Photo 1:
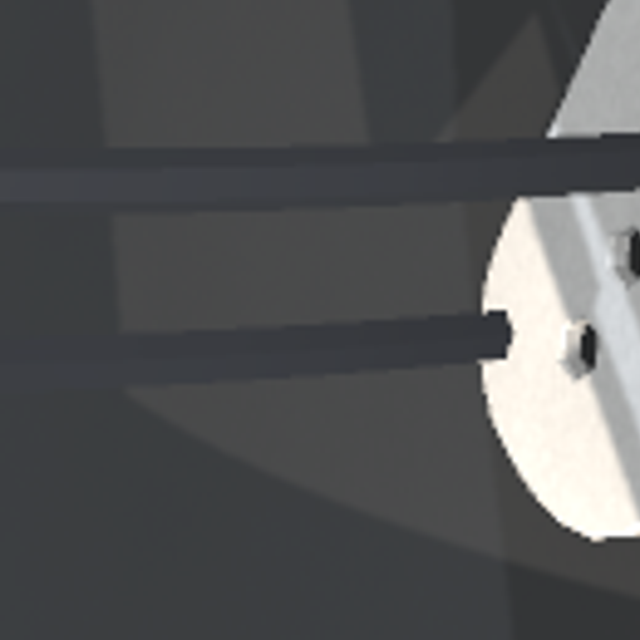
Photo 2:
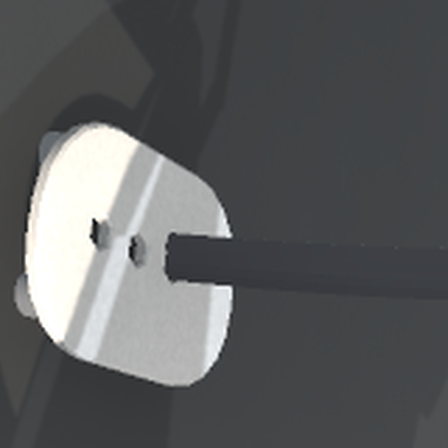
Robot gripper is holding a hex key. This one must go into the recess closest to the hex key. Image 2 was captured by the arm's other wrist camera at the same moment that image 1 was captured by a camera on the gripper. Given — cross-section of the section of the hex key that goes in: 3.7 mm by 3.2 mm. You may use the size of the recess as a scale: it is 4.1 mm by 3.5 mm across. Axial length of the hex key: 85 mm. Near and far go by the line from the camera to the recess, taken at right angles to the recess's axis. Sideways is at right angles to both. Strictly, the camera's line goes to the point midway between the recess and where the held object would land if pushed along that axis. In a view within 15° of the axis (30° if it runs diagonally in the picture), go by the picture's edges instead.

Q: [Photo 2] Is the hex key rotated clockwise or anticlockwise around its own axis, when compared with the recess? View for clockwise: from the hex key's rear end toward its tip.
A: Clockwise

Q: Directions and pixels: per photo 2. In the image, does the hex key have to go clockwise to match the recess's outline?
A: No.

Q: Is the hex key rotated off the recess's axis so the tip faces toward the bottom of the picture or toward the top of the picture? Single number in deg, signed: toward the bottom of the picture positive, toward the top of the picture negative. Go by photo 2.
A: 0.0

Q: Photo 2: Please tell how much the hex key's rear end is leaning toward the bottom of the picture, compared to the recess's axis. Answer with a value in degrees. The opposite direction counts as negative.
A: 0.0

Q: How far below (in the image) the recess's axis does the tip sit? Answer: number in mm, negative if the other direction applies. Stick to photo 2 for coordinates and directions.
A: 0.9

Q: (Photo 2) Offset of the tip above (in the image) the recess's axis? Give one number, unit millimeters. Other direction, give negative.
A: -0.9

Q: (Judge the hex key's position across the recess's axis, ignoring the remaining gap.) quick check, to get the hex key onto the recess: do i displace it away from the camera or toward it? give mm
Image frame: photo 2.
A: toward the camera, 2.2 mm

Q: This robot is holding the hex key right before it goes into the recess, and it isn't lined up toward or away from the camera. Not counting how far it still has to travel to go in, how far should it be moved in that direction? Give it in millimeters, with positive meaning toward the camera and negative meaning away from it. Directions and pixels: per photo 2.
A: +2.2 mm

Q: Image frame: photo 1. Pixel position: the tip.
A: [499, 335]

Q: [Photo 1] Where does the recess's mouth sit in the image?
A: [578, 347]

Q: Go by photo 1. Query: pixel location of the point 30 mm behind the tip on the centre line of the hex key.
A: [87, 361]

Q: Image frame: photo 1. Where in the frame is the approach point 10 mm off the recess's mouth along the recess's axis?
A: [459, 360]

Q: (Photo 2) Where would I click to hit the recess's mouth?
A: [101, 232]

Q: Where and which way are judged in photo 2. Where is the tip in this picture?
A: [172, 247]

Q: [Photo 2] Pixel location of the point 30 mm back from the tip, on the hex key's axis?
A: [428, 263]

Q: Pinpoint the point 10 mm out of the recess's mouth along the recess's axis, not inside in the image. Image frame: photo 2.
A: [177, 239]

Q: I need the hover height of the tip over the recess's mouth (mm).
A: 8.1 mm

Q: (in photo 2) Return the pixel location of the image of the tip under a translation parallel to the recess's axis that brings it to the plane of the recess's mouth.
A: [112, 241]

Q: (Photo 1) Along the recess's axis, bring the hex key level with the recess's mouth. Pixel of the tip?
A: [595, 325]

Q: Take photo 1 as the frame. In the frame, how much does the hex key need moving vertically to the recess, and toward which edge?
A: 1.4 mm, toward the bottom edge

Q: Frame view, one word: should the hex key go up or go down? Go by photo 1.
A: down
